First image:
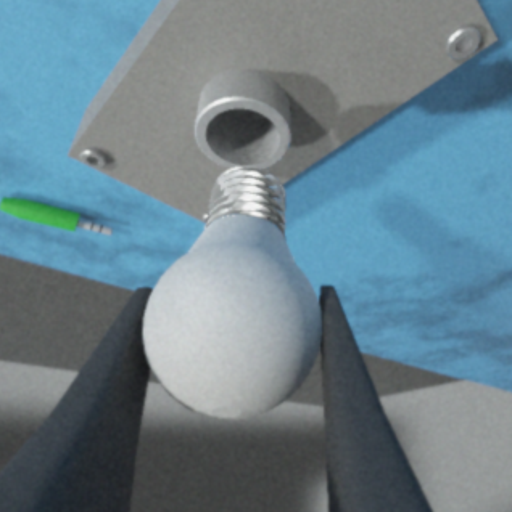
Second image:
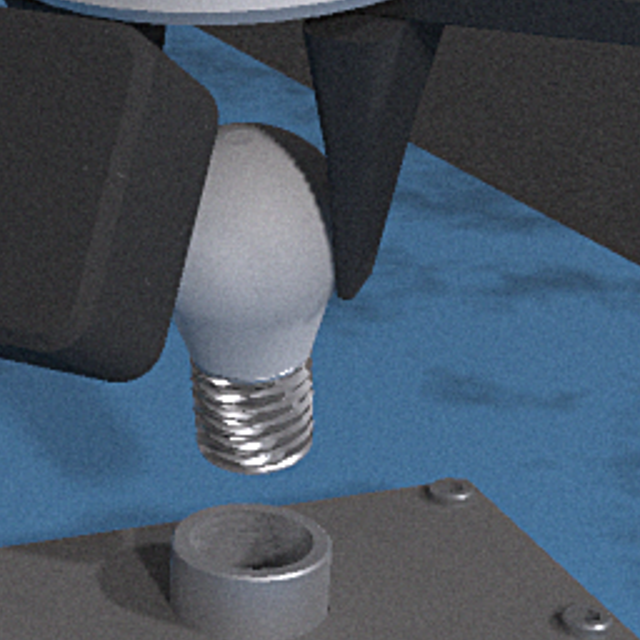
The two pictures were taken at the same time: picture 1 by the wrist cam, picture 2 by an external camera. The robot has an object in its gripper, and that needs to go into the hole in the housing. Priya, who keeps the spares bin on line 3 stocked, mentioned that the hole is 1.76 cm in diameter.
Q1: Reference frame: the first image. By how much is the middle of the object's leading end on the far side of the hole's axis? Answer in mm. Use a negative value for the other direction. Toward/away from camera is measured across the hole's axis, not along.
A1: 4.1
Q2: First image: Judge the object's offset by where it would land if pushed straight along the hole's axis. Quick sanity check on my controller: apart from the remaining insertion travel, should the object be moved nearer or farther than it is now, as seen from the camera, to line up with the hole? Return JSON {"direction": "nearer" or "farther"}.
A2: {"direction": "nearer"}
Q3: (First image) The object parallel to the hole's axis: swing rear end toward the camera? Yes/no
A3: No
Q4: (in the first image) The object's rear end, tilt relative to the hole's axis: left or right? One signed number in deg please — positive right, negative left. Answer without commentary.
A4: -2
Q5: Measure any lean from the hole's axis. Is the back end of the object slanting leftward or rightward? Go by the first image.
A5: It slants leftward.
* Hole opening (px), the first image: [243, 139]
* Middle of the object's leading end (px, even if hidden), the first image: [249, 194]
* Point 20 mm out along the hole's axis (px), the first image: [237, 205]
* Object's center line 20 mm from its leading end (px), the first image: [242, 258]
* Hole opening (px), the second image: [251, 539]
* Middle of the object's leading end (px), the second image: [254, 441]
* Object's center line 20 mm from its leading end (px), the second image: [249, 325]
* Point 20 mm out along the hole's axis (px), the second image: [256, 412]
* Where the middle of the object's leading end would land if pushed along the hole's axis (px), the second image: [251, 523]
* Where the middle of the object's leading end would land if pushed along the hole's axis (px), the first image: [252, 152]
